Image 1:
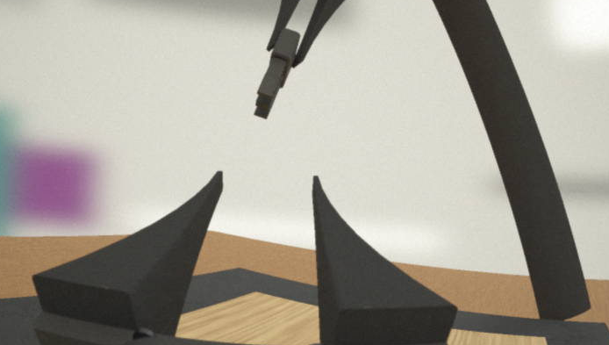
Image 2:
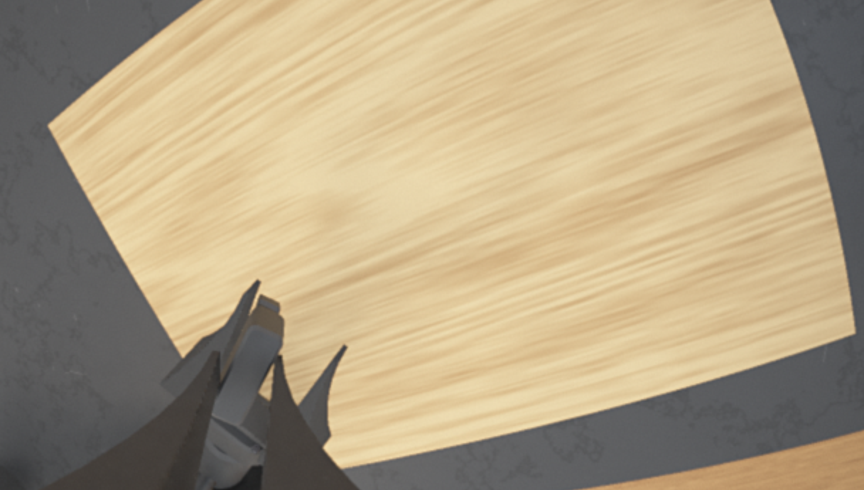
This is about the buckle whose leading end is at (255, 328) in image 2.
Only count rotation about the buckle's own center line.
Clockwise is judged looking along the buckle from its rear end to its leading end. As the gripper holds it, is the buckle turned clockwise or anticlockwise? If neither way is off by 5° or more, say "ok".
clockwise

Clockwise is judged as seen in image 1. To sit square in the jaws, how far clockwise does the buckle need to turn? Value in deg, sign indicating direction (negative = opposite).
+24

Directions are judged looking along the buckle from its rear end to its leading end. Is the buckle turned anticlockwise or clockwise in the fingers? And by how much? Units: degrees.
clockwise, 24°

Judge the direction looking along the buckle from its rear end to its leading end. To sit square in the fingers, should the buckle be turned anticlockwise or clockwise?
anticlockwise

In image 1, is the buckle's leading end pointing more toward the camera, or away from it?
toward
